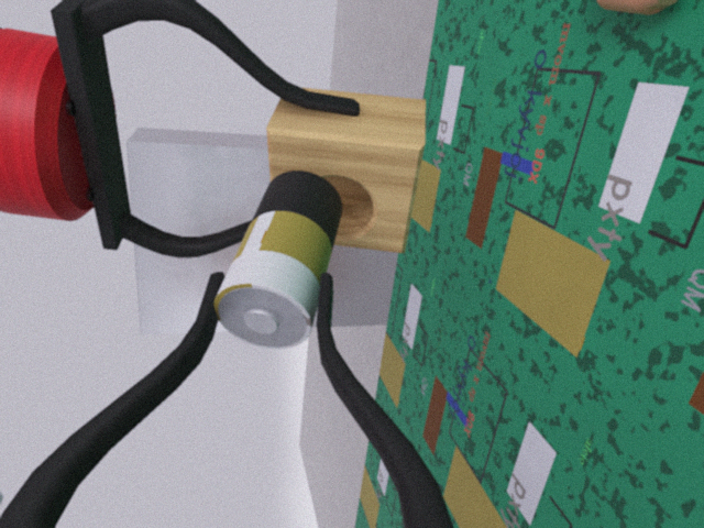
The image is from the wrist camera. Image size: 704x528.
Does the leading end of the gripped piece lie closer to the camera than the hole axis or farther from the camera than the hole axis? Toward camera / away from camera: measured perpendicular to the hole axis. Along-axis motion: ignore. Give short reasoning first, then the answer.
Tip at [304, 203], hole at [336, 210]
Gap along the axis ≈ 12.9 mm
Pushed straight in, it lands at [310, 181]
Its miss has a component of 21.2 px closer to the camera
Scale that way ≈ 2.25 px/mm
Offset = 21.2 / 2.25 = 9.4 mm
Answer: closer

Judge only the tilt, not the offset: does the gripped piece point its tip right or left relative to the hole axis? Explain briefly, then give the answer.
Tip at [304, 203]
50 mm back along its center line: [262, 319]
If it were straight, that would be at [268, 320]
The difference has a component of 6.4 px left
At about 3.9 px/mm, that's 6.4 / 3.9 = 1.6 mm
Its back end leans asin(1.6 / 50) = 2° that way, so its tip points right
Answer: right

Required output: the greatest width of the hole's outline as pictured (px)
74 px

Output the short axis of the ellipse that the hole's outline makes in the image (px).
58 px

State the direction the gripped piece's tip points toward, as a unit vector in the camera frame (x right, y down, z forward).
[0.16, -0.70, 0.70]

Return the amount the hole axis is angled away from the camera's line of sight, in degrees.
38°

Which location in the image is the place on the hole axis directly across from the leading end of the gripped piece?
[331, 232]
